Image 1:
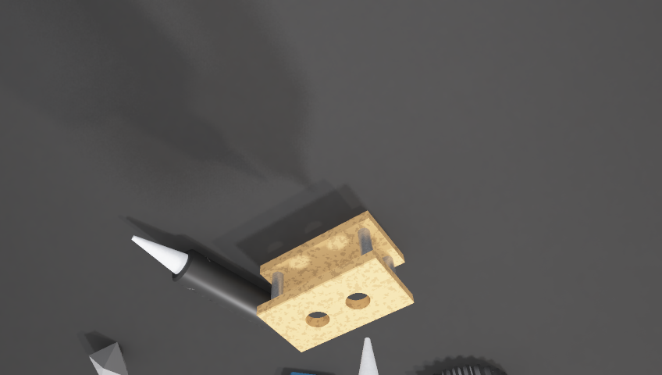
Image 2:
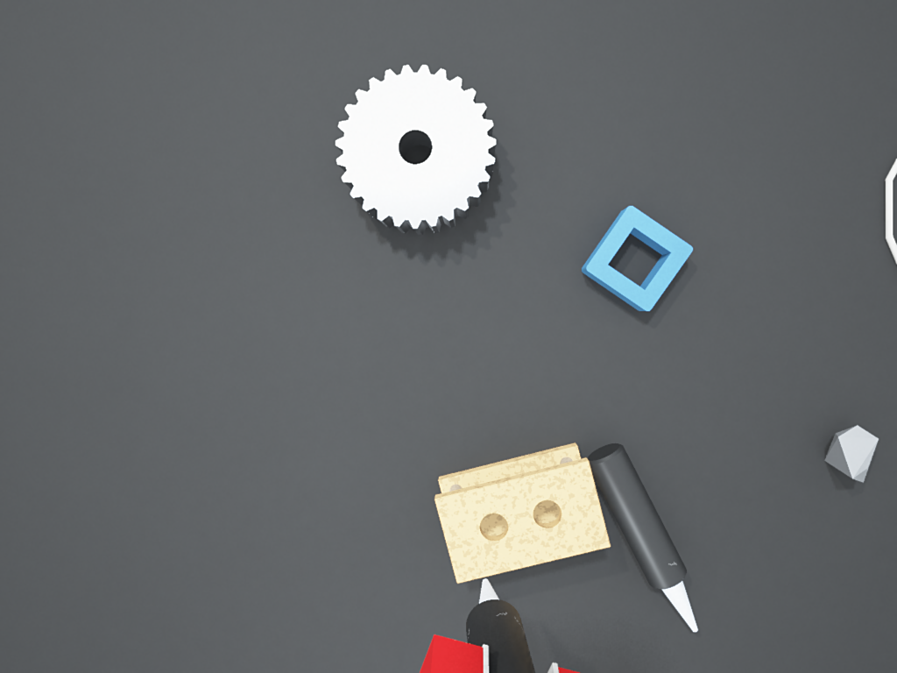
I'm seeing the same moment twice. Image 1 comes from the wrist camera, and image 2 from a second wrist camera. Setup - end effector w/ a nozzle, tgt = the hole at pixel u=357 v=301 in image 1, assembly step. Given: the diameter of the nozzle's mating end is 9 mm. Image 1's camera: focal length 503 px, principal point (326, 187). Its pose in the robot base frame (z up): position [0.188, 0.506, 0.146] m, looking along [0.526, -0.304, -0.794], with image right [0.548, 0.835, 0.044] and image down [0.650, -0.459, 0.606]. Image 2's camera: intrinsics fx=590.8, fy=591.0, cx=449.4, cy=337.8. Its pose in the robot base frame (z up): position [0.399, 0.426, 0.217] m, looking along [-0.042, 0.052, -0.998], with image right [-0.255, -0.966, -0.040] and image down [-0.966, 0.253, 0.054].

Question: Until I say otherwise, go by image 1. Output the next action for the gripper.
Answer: Tilt the nozzle's back end 5° right, pivoting on its tip. Move the nozzle 1.7 mm left and 8.4 mm to the far side. Then slide it straight in.

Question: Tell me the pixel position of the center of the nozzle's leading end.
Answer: (367, 339)

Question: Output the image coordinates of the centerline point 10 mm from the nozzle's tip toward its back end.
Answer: (368, 365)

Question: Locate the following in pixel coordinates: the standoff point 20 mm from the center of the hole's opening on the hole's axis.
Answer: (363, 346)

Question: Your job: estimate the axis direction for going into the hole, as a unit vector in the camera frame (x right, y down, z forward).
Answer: [-0.04, -0.61, 0.79]

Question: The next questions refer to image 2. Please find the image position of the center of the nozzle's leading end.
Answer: (485, 581)

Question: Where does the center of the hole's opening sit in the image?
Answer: (493, 527)

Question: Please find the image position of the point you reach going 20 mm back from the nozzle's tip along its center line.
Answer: (492, 619)

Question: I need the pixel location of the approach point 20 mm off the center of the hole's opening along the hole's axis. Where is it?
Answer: (496, 551)

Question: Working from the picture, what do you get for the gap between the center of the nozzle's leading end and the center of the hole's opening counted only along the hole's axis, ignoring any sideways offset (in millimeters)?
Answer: 23.3

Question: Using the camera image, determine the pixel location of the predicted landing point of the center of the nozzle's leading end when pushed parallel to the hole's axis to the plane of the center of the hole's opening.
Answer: (484, 549)

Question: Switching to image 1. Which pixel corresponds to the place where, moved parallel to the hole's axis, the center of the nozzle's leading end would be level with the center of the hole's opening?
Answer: (360, 286)

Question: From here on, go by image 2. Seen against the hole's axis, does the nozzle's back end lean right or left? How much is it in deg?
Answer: 4° right
